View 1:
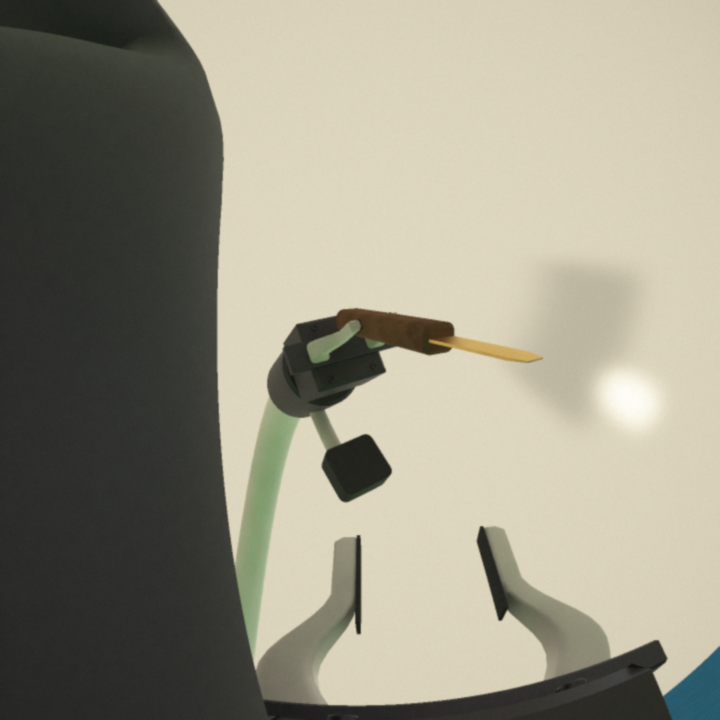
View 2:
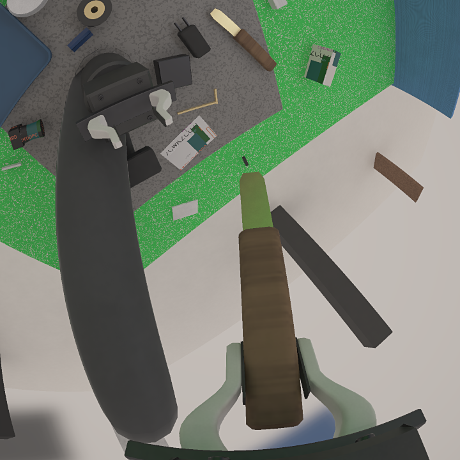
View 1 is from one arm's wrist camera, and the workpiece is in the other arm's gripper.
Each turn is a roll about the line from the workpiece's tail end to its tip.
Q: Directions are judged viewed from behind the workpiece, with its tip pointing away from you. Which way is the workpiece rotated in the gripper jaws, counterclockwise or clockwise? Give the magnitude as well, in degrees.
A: counterclockwise, 6°
